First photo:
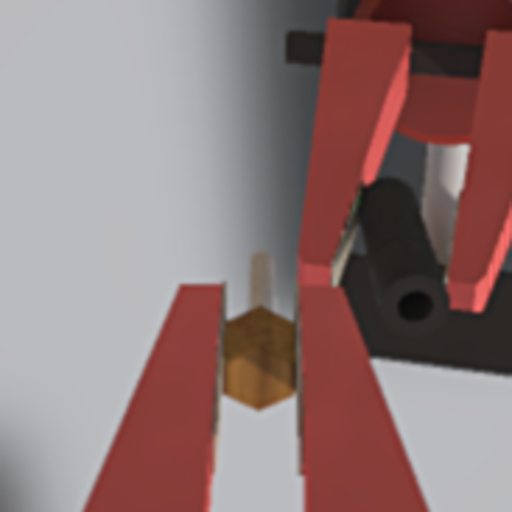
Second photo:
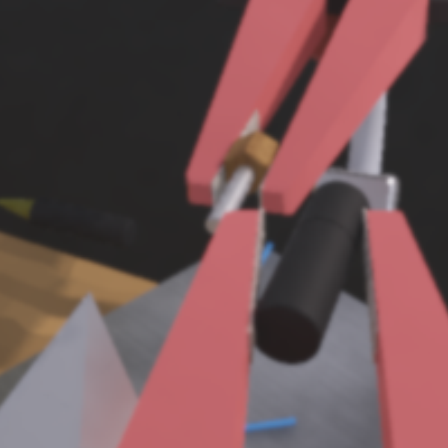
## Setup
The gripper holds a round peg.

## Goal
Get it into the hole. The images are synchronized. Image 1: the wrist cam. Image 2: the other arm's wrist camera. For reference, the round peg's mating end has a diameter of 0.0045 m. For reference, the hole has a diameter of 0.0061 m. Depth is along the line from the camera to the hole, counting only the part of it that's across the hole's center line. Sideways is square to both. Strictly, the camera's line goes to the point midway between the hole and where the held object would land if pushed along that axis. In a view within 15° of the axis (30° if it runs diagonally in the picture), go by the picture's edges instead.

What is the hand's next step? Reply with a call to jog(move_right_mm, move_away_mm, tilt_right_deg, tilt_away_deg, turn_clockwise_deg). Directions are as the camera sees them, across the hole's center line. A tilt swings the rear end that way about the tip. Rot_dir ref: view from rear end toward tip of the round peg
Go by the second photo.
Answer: jog(20.0, -18.9, 2, 1, 0)
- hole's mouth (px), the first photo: [415, 306]
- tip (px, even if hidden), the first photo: [261, 262]
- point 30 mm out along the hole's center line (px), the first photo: [444, 412]
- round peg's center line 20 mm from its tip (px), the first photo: [259, 329]
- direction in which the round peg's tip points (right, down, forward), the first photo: [0.01, -0.49, 0.87]
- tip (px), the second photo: [215, 226]
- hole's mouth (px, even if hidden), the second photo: [340, 207]
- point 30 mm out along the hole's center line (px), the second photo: [369, 139]
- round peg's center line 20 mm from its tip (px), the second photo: [243, 178]
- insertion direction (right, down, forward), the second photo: [-0.25, 0.48, -0.84]
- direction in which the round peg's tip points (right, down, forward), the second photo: [-0.22, 0.51, -0.83]
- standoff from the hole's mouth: 0 mm
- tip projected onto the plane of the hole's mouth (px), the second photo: [215, 227]
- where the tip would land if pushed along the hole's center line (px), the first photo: [261, 261]
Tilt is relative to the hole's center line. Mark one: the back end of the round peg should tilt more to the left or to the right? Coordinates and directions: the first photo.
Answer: right
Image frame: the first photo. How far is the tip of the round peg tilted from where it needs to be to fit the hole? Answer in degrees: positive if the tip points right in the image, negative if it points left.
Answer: +2.0°
